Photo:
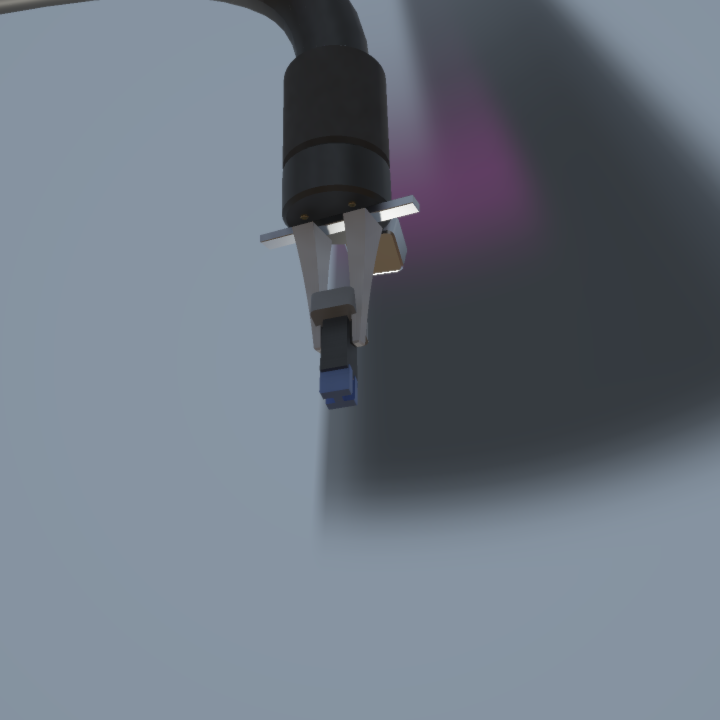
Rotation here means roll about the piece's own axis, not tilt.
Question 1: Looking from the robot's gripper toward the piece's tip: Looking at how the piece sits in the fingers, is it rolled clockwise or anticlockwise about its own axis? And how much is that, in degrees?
Anticlockwise, 8°

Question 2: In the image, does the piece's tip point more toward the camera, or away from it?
Toward
